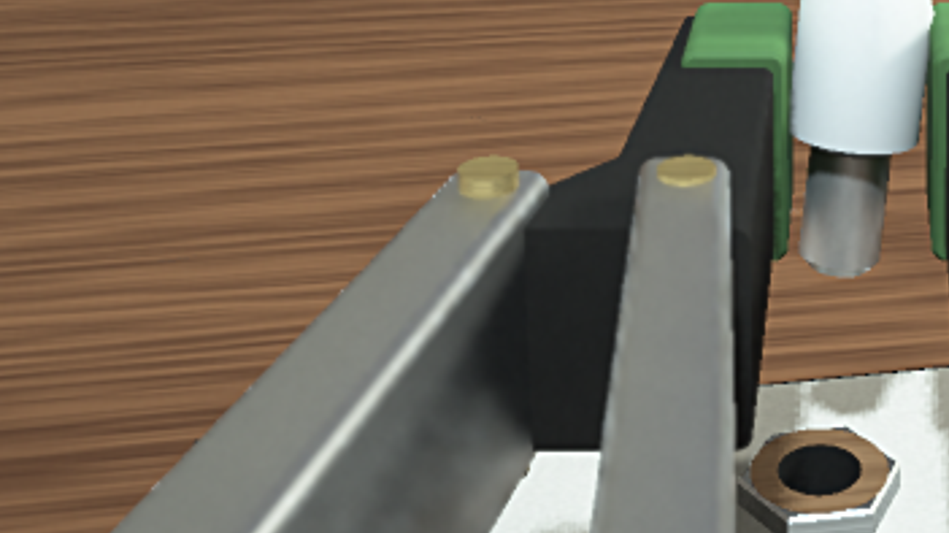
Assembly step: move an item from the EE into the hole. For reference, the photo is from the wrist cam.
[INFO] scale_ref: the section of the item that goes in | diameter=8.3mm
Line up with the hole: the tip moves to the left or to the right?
left
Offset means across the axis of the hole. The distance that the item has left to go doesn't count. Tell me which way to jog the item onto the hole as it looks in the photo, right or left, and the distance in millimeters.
Left, 2.0 millimeters
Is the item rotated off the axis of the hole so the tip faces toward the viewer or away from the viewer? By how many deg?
8° toward
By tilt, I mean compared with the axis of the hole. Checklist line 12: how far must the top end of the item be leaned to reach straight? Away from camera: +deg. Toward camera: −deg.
-8°
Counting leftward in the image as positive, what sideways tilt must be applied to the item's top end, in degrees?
6°
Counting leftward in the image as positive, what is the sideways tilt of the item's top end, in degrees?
-6°
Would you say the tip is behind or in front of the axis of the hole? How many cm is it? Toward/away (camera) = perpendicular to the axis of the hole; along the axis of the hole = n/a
0.36 cm behind
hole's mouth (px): [819, 469]
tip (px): [837, 266]
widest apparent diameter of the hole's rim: 84 px
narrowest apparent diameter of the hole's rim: 52 px
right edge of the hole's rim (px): [861, 469]
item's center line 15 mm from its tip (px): [854, 123]
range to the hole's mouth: 19.4 cm
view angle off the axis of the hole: 55°
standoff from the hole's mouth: 2.11 cm
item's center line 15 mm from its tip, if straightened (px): [837, 129]
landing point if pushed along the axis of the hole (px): [838, 448]
